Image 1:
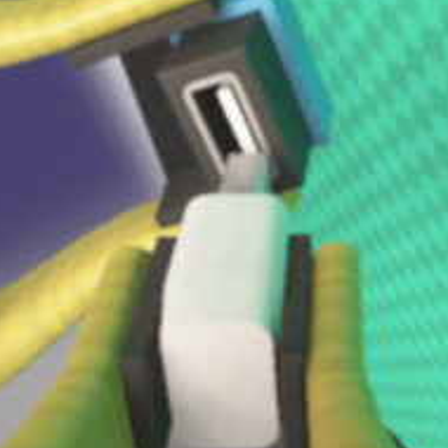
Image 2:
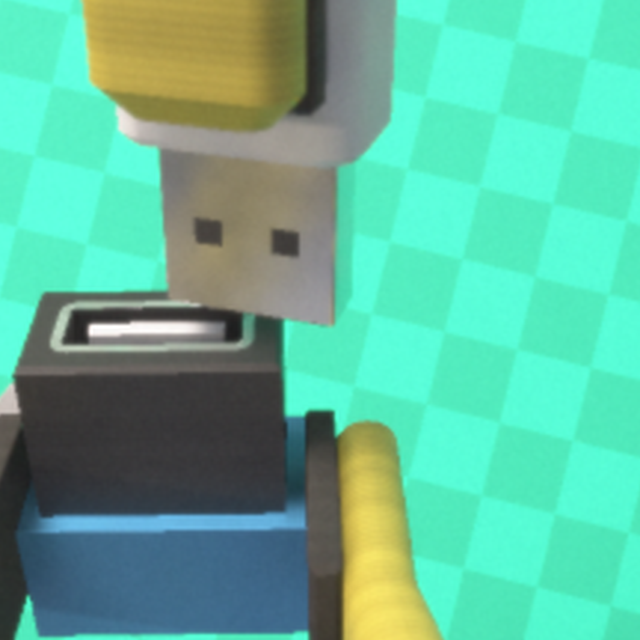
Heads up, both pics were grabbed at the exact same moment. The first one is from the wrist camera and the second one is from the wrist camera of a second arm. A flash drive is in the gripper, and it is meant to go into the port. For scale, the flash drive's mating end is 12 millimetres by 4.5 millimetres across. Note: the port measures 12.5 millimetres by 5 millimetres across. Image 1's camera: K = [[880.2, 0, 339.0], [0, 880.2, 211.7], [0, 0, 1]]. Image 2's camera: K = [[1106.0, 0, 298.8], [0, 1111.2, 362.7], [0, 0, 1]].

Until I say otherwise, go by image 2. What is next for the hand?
Tilt the flash drive's back end 3.2° towards the camera, pivoting on its tip. Turn it 18.7° counterclockwise, as seen from its back end. Shift the flash drive 7 mm left and 1 mm away from the camera. Then push it straight in.
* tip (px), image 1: (252, 199)
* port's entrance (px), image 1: (232, 134)
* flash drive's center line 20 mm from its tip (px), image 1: (234, 307)
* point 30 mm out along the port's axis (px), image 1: (173, 296)
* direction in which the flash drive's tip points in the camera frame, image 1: [0.00, -0.52, 0.86]
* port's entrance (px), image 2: (154, 325)
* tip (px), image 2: (259, 300)
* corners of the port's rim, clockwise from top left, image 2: (71, 308), (244, 305), (242, 344), (59, 346)
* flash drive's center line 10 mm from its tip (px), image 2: (257, 161)
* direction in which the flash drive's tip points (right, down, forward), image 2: [0.00, 0.86, 0.52]
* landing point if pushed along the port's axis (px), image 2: (260, 327)
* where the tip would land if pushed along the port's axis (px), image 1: (254, 190)
